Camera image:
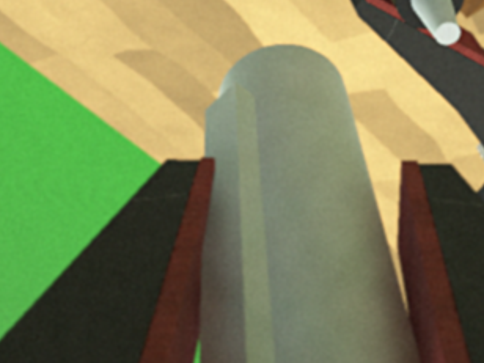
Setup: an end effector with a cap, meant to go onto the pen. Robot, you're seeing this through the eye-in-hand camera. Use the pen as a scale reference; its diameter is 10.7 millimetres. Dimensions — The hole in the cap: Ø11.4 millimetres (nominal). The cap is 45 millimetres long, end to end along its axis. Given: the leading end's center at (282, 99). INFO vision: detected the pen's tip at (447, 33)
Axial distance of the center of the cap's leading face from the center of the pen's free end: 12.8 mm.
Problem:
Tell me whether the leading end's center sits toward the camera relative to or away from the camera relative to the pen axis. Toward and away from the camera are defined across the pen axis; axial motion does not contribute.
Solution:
toward
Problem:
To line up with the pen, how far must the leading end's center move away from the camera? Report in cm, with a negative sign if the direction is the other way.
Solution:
+0.64
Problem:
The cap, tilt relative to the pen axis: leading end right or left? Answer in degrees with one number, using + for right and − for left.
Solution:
-1
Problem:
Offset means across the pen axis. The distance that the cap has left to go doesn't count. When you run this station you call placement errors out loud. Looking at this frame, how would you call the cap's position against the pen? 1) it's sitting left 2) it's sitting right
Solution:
1
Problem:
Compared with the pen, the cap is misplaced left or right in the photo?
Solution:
Left
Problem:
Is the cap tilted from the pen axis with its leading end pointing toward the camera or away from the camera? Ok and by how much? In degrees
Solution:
2° away
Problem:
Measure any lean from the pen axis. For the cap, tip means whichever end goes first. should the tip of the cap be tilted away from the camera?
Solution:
no
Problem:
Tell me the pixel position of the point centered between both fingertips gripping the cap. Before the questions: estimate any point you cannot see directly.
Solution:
(308, 201)
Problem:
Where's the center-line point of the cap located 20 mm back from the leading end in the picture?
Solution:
(298, 218)
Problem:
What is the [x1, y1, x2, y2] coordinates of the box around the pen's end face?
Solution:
[435, 22, 460, 44]
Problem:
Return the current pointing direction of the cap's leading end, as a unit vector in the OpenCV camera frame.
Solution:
[-0.11, -0.40, 0.91]
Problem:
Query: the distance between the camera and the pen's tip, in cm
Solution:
10.7 cm
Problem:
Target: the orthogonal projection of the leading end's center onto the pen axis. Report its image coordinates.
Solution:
(475, 89)
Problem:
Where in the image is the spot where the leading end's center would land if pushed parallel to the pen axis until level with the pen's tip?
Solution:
(275, 41)
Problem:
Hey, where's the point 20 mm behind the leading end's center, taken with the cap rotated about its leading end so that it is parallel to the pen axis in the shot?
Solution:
(298, 225)
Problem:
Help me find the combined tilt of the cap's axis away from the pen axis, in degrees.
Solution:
2
